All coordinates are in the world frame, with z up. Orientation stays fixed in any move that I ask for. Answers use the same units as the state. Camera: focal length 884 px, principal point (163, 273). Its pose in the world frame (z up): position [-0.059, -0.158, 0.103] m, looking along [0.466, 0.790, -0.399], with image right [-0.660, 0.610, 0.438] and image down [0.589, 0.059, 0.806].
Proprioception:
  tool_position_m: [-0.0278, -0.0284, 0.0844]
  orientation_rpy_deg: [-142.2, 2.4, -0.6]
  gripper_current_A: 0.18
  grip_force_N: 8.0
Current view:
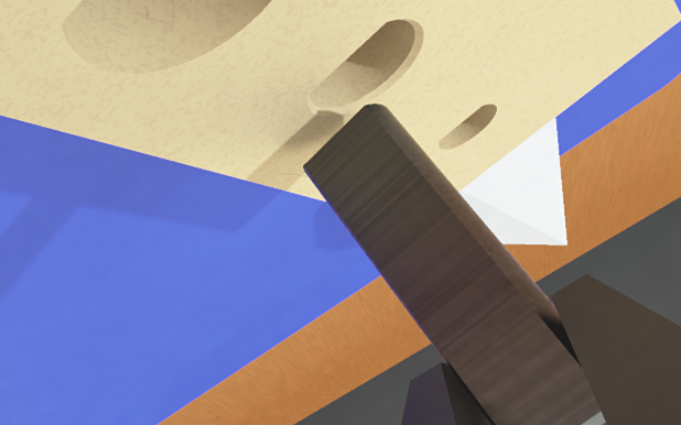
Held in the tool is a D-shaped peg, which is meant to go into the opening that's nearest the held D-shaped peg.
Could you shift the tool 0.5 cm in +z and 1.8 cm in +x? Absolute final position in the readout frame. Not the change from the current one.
[-0.0098, -0.0284, 0.0894]
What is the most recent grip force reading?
8.0 N
